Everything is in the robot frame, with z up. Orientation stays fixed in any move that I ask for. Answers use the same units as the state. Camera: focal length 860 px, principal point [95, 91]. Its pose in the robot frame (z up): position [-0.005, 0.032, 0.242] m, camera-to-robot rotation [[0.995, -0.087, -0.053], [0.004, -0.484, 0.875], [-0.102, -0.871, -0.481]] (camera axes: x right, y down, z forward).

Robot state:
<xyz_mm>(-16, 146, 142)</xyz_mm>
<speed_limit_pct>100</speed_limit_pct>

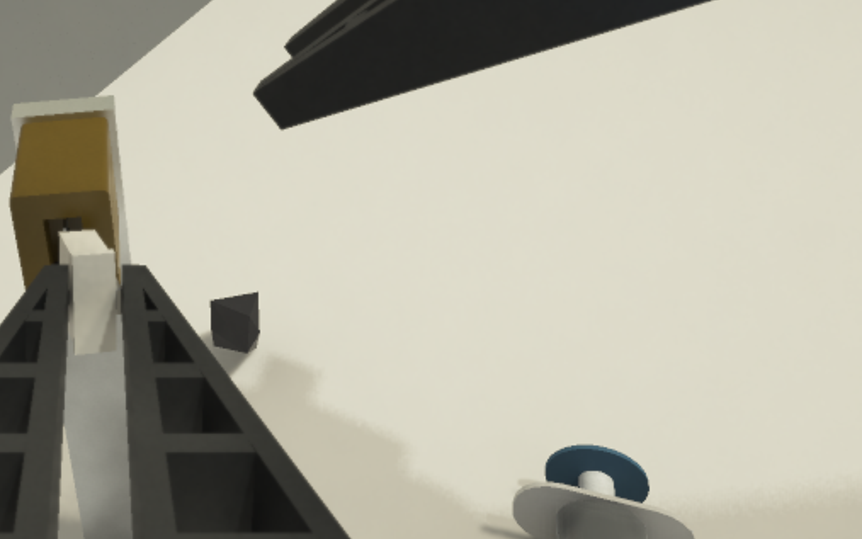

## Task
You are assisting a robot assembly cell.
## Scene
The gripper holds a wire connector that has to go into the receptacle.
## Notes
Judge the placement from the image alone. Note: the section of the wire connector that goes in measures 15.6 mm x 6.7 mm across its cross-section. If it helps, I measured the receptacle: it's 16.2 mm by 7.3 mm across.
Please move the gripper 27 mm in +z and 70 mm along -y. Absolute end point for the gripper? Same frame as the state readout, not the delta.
(-16, 76, 169)
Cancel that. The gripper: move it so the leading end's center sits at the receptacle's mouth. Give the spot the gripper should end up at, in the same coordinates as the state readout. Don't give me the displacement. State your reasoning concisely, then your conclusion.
Now at (-16, 146, 142)
Move by (-2, 6, 0)
x: -16 - 2 = -18
y: 146 + 6 = 152
z: 142 + 0 = 142
So: (-18, 152, 142)
